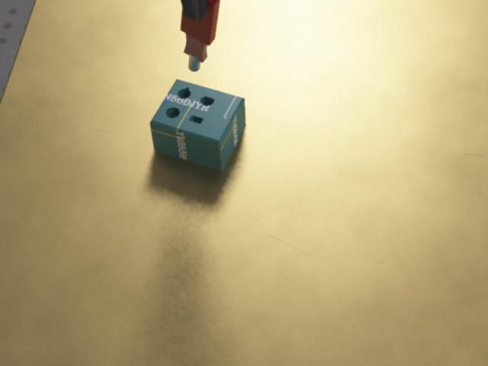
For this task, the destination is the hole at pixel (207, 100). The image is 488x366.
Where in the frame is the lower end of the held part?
x=194, y=67
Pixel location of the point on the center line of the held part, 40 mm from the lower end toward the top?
x=198, y=30
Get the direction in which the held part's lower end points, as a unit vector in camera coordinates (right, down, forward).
[-0.11, 0.48, 0.87]
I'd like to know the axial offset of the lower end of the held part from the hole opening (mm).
30 mm
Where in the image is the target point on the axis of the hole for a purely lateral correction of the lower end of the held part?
x=204, y=69
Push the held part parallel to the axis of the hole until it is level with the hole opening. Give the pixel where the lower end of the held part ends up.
x=197, y=98
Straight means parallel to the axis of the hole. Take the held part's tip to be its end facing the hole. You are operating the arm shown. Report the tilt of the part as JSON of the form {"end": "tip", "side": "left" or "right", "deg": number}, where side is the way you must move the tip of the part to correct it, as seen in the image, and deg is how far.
{"end": "tip", "side": "right", "deg": 7.0}
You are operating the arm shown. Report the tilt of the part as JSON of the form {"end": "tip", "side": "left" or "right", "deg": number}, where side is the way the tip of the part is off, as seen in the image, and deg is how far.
{"end": "tip", "side": "left", "deg": 7.0}
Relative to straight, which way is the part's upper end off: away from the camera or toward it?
Its upper end is off toward the camera.
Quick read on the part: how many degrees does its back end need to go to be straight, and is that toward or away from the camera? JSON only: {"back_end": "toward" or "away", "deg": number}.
{"back_end": "away", "deg": 9.4}
